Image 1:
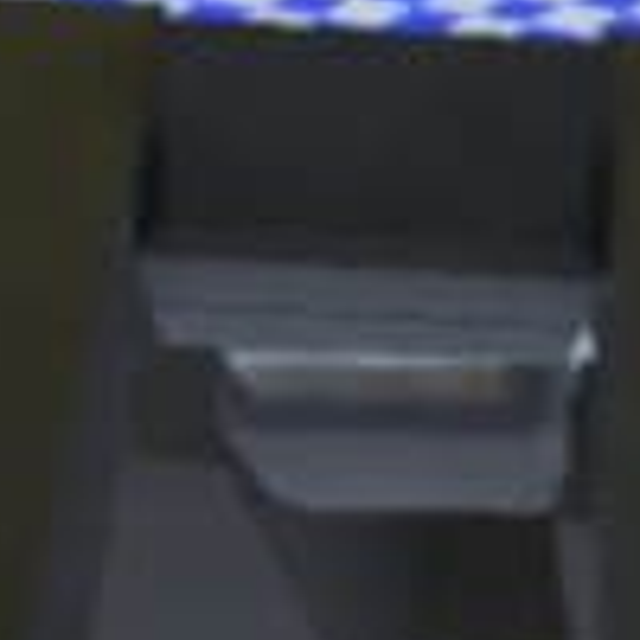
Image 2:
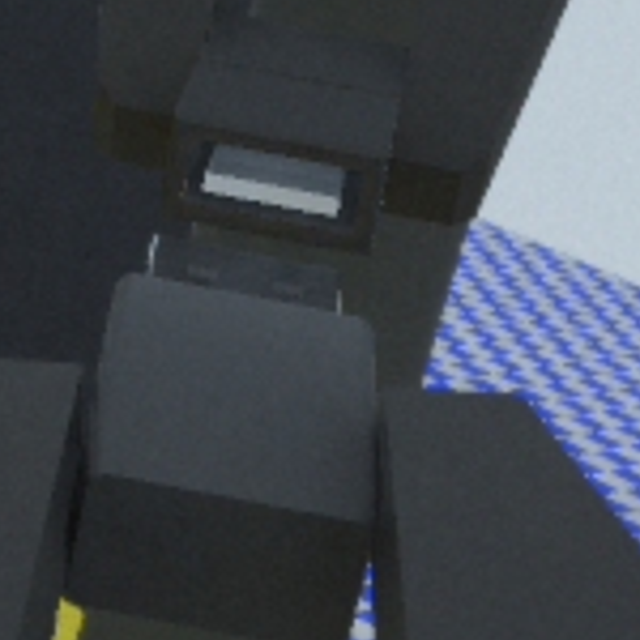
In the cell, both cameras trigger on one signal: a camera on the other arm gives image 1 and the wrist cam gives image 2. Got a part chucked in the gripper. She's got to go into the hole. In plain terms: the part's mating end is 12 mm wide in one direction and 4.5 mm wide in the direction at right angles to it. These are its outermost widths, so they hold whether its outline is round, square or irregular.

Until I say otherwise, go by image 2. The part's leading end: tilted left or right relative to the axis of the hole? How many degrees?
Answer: 4° left

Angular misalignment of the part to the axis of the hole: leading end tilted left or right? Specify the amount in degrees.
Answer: 4° left

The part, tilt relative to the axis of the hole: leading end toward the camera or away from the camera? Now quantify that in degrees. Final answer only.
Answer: 3° away

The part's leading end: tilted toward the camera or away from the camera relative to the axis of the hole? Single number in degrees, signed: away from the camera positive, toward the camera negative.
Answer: 3

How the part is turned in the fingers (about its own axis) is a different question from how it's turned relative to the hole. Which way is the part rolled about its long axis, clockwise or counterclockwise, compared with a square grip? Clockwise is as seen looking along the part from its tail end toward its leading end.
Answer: Clockwise
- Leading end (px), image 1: (368, 308)
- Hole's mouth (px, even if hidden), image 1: (371, 252)
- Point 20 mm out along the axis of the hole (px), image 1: (368, 311)
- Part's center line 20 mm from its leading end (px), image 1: (399, 378)
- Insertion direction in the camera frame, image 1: [0.04, -0.35, -0.94]
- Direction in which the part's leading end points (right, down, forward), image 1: [-0.04, -0.39, -0.92]
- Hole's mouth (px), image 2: (271, 186)
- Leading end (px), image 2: (240, 283)
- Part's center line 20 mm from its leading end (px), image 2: (231, 403)
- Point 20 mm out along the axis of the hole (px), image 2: (238, 290)
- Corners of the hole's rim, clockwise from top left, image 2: (191, 138), (363, 171), (352, 234), (180, 201)
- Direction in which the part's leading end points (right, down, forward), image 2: [0.00, -0.20, 0.98]
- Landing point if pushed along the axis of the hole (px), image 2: (271, 186)
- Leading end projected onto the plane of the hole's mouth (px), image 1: (371, 252)

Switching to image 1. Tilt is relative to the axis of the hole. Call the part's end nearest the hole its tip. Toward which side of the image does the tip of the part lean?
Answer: Left

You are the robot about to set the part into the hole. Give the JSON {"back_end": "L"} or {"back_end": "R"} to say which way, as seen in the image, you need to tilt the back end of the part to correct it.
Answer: {"back_end": "L"}
